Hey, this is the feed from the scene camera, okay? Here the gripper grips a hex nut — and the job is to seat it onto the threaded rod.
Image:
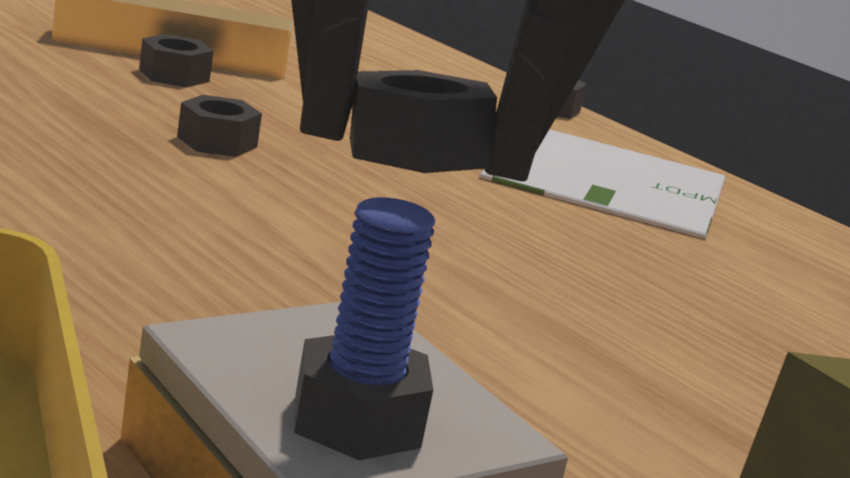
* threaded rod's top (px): [396, 211]
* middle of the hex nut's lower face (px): [417, 154]
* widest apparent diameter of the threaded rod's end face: 76 px
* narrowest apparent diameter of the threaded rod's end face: 27 px
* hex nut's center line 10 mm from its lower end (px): [423, 102]
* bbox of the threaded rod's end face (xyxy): [359, 197, 433, 227]
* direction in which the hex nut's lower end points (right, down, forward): [-0.10, 0.95, 0.29]
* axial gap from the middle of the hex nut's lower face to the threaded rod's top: 11.1 mm
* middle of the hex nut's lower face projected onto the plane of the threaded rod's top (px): [407, 208]
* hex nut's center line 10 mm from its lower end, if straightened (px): [427, 104]
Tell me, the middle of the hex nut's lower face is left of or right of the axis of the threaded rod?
right
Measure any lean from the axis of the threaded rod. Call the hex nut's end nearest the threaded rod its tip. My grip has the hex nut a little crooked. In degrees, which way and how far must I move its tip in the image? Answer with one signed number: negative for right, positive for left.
5°
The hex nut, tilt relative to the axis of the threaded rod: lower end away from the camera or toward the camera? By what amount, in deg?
toward, 5°
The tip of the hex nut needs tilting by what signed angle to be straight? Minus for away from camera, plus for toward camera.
-5°
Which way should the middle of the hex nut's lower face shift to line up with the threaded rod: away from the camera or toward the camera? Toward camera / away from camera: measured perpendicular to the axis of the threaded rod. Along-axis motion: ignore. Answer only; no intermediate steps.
toward
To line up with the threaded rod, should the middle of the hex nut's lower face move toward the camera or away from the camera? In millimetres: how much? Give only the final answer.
toward, 3.1 mm
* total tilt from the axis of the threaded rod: 7°
